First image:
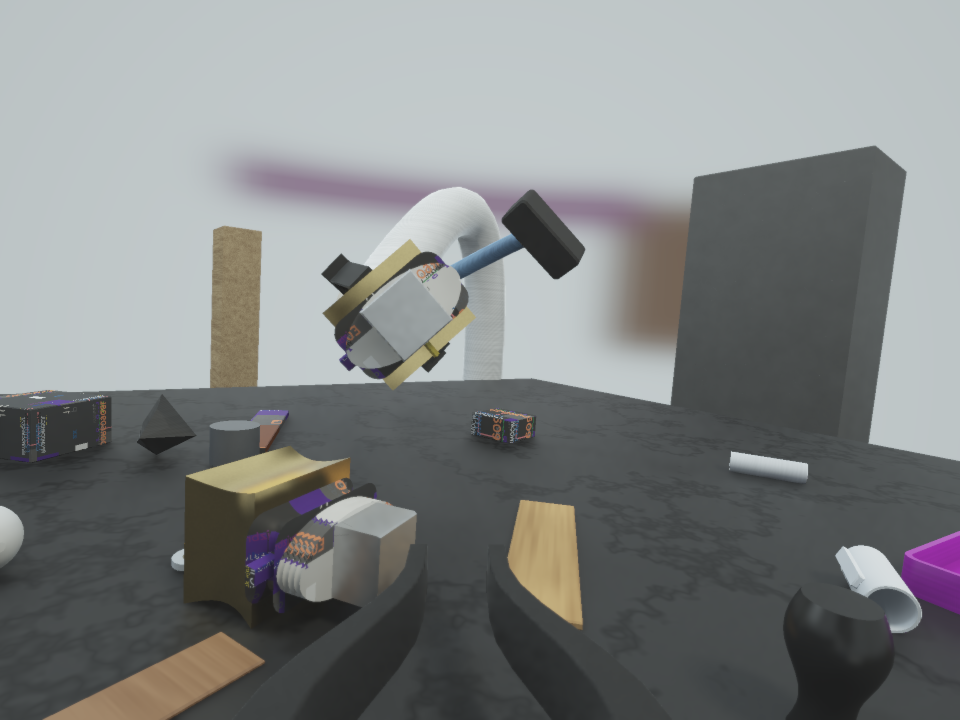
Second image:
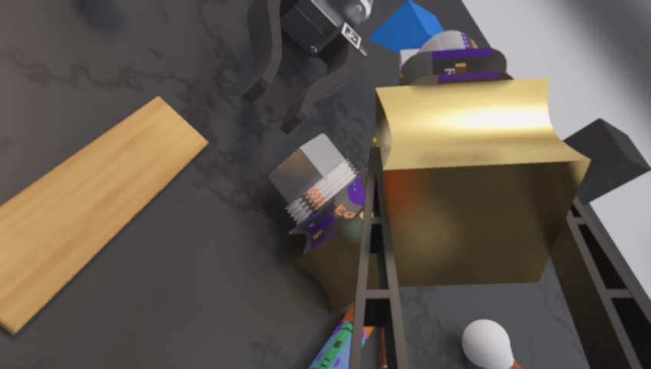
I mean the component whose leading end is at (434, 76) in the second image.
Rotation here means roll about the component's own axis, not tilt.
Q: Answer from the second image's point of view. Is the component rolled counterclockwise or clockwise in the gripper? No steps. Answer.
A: Counterclockwise
